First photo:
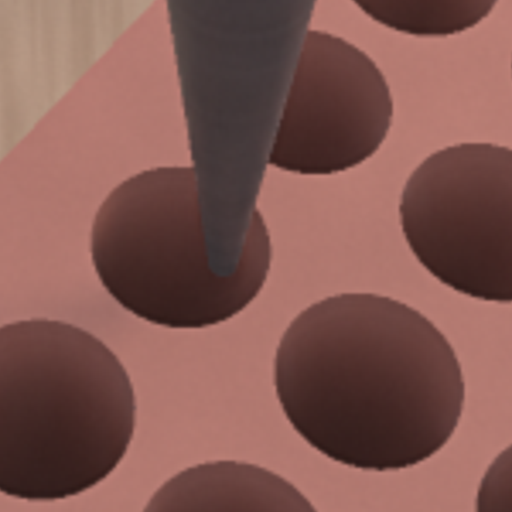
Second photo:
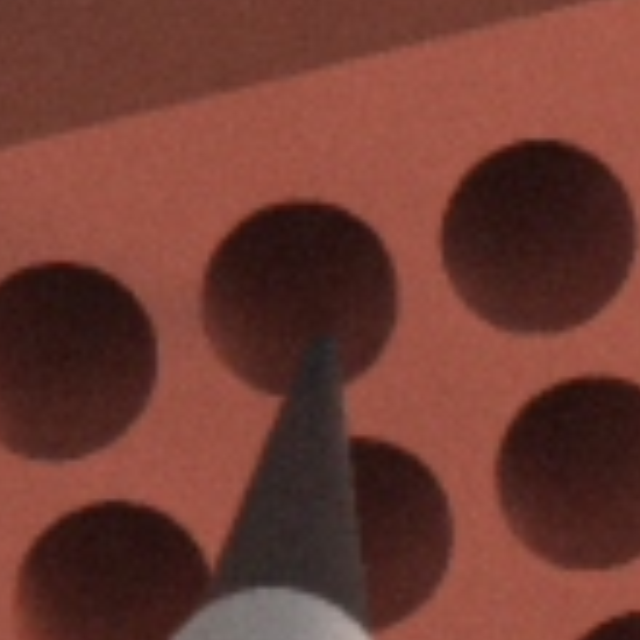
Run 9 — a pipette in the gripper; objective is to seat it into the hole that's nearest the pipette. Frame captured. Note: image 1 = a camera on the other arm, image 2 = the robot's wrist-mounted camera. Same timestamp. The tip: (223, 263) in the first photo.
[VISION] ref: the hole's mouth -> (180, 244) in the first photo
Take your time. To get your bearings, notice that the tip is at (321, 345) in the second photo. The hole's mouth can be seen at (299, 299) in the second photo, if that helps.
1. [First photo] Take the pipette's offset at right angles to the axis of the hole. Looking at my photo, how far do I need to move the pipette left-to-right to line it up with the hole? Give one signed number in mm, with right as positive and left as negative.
-3.7 mm

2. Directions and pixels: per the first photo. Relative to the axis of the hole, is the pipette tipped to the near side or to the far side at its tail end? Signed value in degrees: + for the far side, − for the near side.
-3

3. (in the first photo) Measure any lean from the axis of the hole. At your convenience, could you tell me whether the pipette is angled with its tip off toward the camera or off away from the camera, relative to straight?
Away

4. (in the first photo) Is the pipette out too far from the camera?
No

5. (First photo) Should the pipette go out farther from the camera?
Yes
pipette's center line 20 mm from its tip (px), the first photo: (230, 144)
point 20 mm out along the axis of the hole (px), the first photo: (201, 115)
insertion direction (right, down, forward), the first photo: [-0.01, 0.63, 0.77]
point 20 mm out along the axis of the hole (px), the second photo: (306, 410)
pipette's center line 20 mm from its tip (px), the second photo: (305, 460)
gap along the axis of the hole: 0.2 mm
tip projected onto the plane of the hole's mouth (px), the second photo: (321, 344)
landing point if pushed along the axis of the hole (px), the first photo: (222, 264)

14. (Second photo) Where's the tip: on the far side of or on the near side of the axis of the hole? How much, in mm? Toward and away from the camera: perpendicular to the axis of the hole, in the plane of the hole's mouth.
3.6 mm to the far side

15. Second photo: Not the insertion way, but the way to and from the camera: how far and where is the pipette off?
3.6 mm too far from the camera

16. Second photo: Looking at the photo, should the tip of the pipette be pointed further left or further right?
It should be pointed further left.

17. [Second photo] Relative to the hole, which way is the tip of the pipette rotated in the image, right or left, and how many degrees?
Right, 5 degrees
